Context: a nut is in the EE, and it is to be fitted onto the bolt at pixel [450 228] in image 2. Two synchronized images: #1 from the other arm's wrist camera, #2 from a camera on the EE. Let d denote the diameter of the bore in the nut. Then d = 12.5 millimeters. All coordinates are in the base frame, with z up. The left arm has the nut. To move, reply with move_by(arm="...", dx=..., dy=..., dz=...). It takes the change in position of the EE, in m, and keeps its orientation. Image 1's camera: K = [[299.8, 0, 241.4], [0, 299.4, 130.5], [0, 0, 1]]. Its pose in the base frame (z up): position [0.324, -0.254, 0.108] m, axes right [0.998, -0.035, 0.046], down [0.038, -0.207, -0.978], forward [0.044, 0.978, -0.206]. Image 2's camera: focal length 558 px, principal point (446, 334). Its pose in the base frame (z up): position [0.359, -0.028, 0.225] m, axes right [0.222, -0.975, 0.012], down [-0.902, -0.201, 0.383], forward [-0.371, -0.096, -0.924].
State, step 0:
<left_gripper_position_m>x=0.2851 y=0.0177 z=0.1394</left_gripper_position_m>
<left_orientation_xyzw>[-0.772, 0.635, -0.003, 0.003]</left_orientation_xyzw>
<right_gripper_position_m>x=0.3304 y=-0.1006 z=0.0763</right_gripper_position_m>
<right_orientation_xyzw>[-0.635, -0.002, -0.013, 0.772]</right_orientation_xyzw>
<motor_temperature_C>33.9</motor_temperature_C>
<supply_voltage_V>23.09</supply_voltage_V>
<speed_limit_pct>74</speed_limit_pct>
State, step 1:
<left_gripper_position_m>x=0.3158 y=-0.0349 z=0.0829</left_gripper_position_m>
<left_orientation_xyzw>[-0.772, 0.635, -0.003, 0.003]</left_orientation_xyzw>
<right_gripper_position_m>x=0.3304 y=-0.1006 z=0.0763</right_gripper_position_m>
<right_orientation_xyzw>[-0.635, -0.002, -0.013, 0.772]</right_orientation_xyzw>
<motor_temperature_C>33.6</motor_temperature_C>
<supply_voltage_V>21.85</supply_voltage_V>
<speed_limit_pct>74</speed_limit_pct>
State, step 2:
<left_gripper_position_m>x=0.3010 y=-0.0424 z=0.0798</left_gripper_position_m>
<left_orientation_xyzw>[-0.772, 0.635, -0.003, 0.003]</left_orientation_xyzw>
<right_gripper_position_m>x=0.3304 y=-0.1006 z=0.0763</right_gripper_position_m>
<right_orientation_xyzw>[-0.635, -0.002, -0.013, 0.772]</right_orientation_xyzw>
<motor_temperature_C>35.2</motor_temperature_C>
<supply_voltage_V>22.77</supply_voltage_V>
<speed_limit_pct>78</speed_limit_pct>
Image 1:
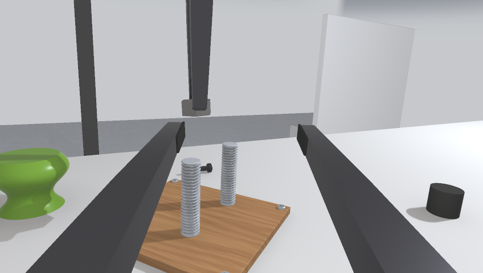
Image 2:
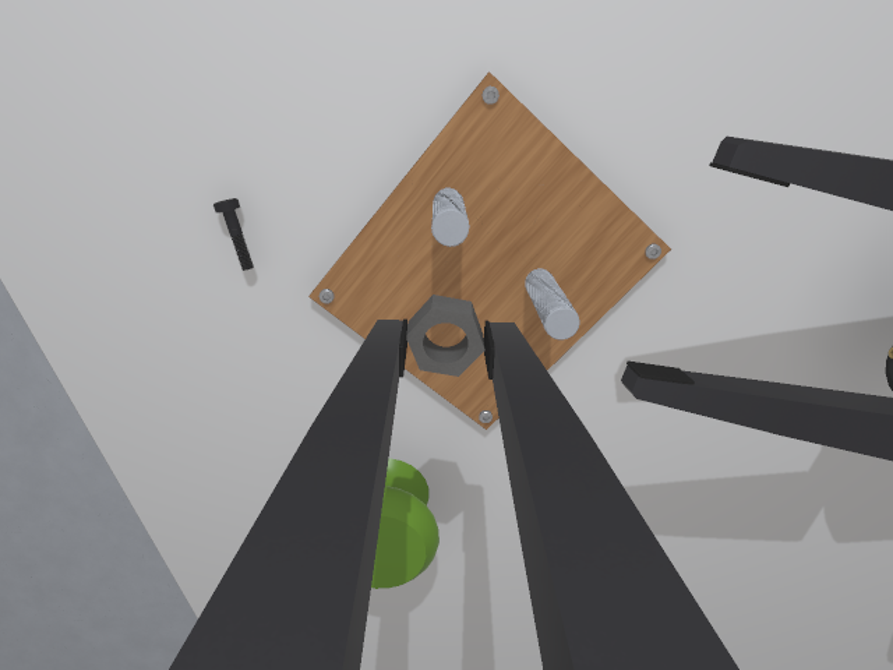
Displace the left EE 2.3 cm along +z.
move_by(arm="left", dx=0.0000, dy=0.0000, dz=0.0230)

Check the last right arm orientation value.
[-0.635, -0.002, -0.013, 0.772]

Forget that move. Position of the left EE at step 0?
x=0.2851 y=0.0177 z=0.1394

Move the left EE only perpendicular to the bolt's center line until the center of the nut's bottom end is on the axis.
move_by(arm="left", dx=0.0242, dy=0.0038, dz=0.0000)
